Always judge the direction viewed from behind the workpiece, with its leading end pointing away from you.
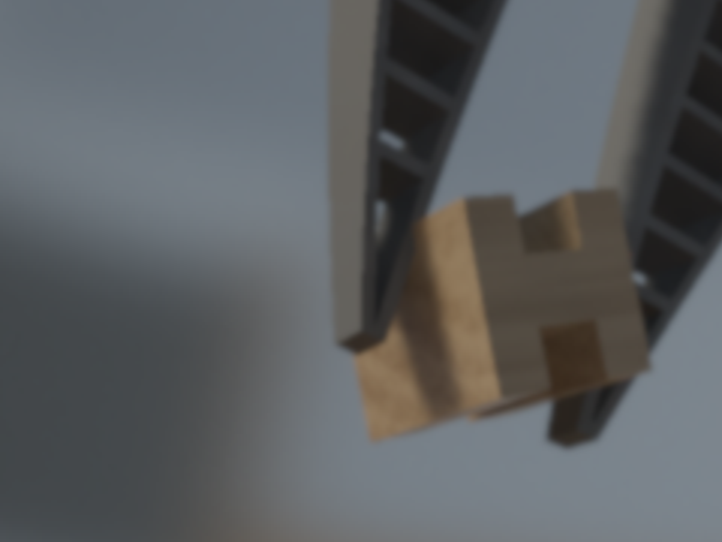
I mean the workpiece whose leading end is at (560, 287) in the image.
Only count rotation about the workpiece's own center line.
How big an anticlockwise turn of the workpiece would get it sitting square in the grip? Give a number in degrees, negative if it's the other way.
+30
